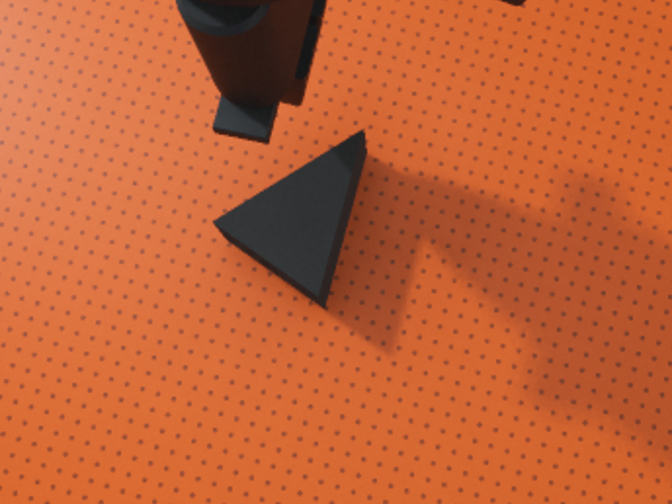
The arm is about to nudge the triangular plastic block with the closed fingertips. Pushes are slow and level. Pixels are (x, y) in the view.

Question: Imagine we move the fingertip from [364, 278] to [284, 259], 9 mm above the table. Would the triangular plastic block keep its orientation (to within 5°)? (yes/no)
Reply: no

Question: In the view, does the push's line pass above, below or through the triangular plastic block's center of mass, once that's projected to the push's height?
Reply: Below it

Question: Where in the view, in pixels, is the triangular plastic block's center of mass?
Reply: [302, 224]
